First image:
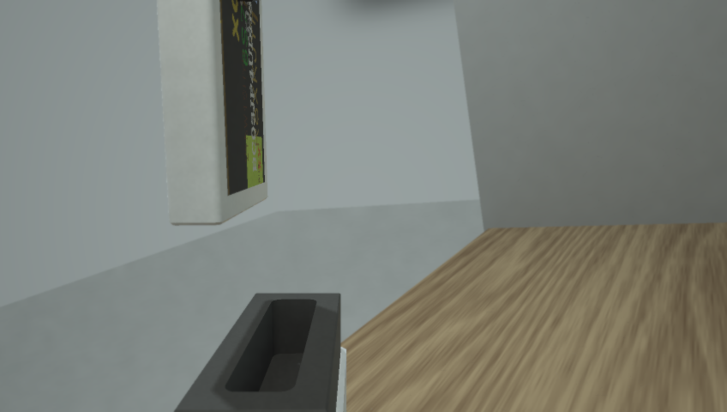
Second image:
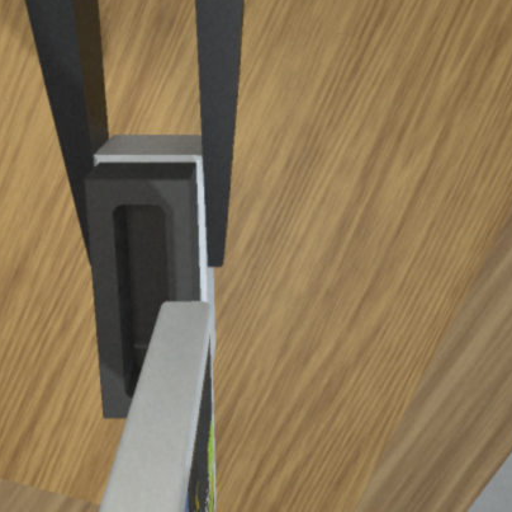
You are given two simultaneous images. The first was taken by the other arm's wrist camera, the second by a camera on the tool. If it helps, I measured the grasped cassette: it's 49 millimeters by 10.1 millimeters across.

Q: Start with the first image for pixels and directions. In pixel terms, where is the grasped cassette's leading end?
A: [228, 209]

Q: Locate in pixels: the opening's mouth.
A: [280, 334]

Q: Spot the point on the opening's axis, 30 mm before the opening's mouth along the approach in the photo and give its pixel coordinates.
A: [278, 197]

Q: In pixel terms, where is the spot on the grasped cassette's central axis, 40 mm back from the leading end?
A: [221, 31]

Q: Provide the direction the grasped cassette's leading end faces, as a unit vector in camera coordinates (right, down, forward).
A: [0.01, 0.99, 0.12]

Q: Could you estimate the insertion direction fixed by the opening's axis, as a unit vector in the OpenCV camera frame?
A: [0.00, 0.99, 0.12]

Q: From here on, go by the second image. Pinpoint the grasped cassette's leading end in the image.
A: [189, 406]

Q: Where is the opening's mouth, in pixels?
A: [144, 305]

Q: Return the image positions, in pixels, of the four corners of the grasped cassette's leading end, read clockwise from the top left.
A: [163, 302], [208, 302], [213, 499], [173, 500]

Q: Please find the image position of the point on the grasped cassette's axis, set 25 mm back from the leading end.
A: [176, 484]

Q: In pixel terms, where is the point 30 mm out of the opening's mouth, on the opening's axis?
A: [119, 370]

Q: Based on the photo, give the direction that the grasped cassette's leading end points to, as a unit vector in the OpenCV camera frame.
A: [-0.03, -0.31, 0.95]

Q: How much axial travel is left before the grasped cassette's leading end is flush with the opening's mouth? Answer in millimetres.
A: 26.2 mm

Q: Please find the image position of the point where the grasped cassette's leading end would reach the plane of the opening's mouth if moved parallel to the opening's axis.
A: [200, 346]

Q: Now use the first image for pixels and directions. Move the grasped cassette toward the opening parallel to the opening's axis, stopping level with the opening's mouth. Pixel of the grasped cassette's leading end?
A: [232, 317]

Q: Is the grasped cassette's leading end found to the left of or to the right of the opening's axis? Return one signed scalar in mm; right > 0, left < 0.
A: -10.8

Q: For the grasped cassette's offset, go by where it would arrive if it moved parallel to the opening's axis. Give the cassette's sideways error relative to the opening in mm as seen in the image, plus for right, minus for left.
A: -10.8 mm

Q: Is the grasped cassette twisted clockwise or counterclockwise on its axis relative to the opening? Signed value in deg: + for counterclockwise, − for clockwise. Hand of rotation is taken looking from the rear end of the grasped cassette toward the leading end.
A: 0

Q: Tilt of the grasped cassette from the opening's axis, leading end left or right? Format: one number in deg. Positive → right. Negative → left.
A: 0

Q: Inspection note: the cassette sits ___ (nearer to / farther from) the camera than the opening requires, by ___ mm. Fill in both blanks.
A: Farther from, 13.4 mm

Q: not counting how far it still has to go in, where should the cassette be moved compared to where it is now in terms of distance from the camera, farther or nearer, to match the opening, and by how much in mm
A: nearer, 13.4 mm
